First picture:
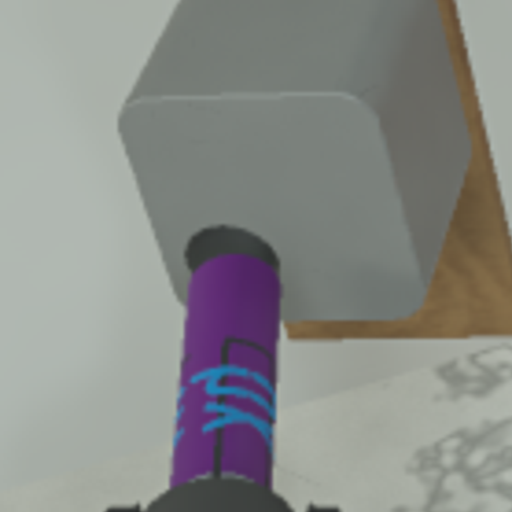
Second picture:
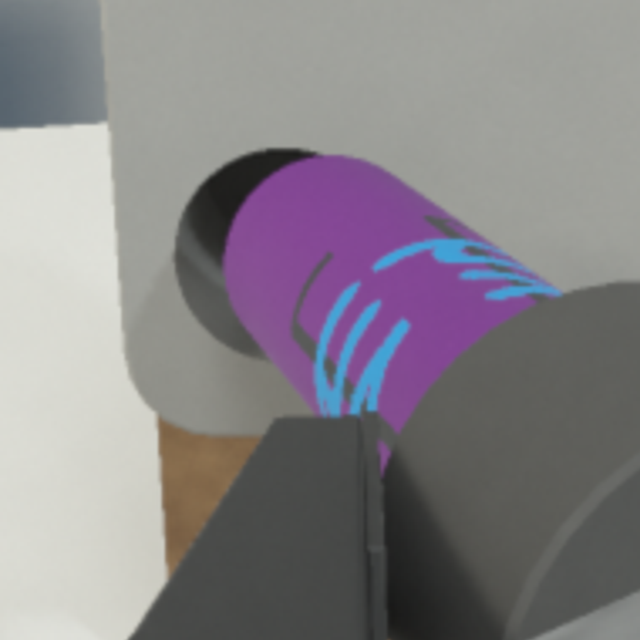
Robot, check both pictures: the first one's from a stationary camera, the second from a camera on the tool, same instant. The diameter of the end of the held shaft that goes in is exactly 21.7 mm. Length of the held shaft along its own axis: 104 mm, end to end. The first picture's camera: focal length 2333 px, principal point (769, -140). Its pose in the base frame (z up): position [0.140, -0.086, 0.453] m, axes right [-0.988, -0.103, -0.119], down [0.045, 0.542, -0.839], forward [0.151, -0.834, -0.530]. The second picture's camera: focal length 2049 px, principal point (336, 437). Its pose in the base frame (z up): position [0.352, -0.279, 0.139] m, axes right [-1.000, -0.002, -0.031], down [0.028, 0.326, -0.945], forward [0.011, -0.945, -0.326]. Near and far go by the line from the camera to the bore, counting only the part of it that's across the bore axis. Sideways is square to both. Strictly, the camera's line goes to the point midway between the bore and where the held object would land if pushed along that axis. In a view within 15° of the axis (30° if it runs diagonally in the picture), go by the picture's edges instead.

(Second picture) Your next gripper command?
Tilt the held shaft's back end 14° left, pivoting on its leading end. Move the held shaft 4 mm left and 3 mm down in the image. Then push it straight in.
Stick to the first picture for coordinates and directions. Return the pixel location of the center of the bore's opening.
(232, 262)
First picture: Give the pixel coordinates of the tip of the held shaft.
(235, 284)
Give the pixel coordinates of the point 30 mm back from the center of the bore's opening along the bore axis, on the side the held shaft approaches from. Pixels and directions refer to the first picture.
(194, 350)
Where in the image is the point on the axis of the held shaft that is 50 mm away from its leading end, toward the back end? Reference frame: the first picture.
(224, 434)
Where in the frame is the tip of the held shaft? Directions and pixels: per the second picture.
(324, 257)
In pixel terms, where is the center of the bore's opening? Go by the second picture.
(284, 257)
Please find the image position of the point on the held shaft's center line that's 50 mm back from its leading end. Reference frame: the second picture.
(476, 399)
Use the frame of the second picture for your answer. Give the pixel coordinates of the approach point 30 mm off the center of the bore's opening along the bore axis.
(276, 335)
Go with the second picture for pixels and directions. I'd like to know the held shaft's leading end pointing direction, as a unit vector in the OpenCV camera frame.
[-0.25, -0.31, 0.92]
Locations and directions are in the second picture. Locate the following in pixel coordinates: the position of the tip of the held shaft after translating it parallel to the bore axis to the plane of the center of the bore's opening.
(325, 233)
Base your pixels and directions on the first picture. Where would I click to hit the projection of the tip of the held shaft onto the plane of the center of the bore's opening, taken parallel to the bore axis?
(247, 254)
